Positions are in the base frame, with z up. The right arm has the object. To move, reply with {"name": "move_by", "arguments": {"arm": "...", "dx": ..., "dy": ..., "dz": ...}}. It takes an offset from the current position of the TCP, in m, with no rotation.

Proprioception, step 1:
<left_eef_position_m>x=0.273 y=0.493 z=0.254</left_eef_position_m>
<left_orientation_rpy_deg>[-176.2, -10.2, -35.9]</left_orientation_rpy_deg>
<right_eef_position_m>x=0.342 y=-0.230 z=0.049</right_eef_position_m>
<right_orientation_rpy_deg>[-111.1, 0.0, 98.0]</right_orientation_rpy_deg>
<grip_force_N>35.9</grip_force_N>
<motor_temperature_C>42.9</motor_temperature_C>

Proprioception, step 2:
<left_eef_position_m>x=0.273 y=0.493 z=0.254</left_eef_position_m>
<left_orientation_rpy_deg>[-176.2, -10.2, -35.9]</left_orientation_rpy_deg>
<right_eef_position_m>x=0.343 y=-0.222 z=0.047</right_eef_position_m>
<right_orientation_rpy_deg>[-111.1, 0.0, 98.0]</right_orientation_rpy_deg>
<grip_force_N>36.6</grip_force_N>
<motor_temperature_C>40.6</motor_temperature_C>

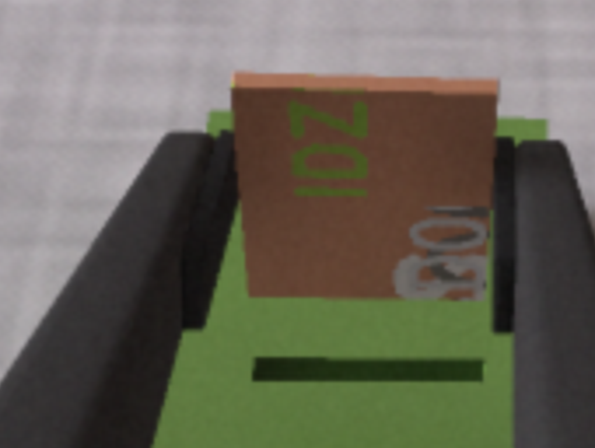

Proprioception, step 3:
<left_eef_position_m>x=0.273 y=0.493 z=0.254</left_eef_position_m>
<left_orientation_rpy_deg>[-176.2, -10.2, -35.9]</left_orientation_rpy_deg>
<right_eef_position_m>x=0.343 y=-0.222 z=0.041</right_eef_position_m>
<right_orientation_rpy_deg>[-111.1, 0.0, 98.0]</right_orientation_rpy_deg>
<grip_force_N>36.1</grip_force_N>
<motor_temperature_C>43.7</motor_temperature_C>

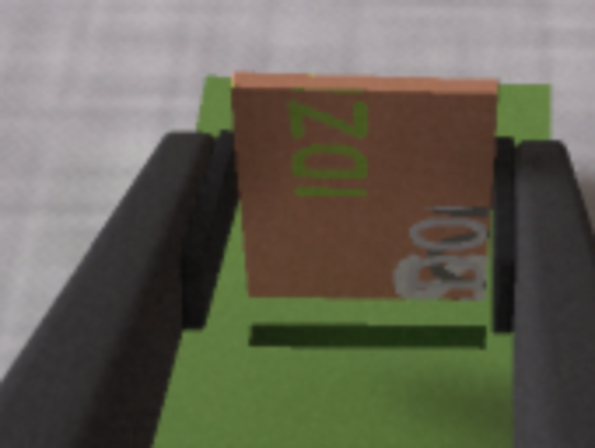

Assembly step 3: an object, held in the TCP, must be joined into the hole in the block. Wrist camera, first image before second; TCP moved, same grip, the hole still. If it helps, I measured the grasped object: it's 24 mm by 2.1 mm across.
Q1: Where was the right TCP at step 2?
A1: x=0.343 y=-0.222 z=0.047
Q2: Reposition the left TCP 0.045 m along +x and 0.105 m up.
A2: {"name": "move_by", "arguments": {"arm": "left", "dx": 0.045, "dy": 0.000, "dz": 0.105}}
